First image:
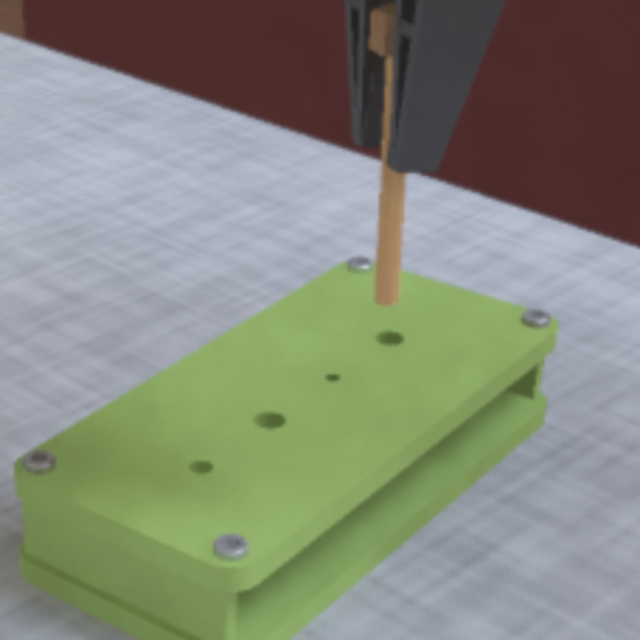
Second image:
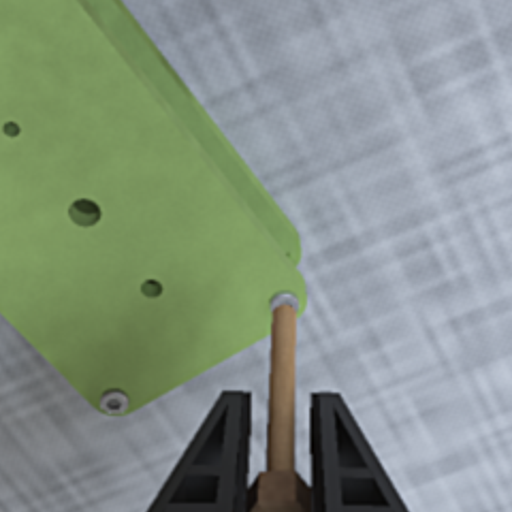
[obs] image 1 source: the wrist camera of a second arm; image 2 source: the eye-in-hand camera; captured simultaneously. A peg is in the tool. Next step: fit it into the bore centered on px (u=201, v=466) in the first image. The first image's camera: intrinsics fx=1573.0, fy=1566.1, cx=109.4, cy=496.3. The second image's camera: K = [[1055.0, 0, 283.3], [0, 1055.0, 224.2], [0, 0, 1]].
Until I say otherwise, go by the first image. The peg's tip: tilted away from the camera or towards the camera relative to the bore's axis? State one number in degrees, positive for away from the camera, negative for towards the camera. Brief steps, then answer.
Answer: If it were straight, the peg would be seen about 64° from end-on
It's seen about 67° from end-on
Its back end leans 67 - 64 = 3° away from the camera, so its tip points towards the camera
Answer: -3
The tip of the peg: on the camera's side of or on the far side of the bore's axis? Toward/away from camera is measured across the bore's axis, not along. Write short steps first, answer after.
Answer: The first image: tip at (386, 302), bore at (201, 466)
The second image: tip at (284, 313), bore at (151, 288)
Let g be the gap along the axis, d the offset away from the first image's camera, and s the offset to the right in the first image
s ≈ 31.9 mm
In the first image it looks 28.3 mm out along the axis: 0.85 g + 0.53 d - 0.03 s = 28.3
In the second image it looks 22.6 mm across the axis (right is positive): -0.97 d + 0.24 s = 22.6
Solving: g = 44.0 mm, d = -15.4 mm
Answer: Camera's side
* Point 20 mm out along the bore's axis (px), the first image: (202, 377)
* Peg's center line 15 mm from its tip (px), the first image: (391, 218)
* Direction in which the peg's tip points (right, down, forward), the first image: [0.03, 0.87, 0.50]
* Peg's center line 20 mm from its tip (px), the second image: (282, 387)
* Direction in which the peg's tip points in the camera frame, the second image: [0.01, -0.49, 0.87]
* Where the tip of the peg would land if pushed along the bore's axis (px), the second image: (274, 190)
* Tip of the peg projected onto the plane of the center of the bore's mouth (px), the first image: (368, 518)
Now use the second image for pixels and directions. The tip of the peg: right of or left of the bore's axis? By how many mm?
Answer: Right, 25.2 mm
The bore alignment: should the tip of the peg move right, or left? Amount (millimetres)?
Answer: Left, 25.2 mm
